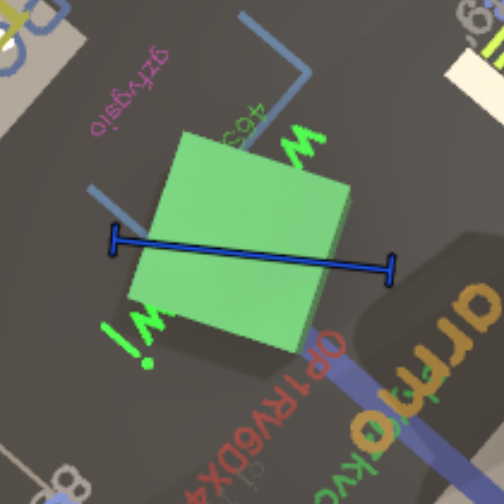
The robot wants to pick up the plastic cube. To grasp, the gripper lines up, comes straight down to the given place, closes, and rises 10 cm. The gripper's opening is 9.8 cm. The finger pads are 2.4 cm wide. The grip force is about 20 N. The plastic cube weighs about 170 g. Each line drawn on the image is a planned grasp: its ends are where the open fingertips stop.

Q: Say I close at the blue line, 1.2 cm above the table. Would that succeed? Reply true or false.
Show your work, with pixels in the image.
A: Open fingertips: [114, 239] and [390, 270]
Way in: clear.
The fingers overlap it by 4.5 cm from their tips.
Width at the pads: 6.2 cm
Once gripped, the pads press on it about 10° from head-on.
Weight: about 170 g
Center of mass: [245, 248], 0.1 cm horizontally from the middle of where it's gripped
The pads can hold that.
Answer: true
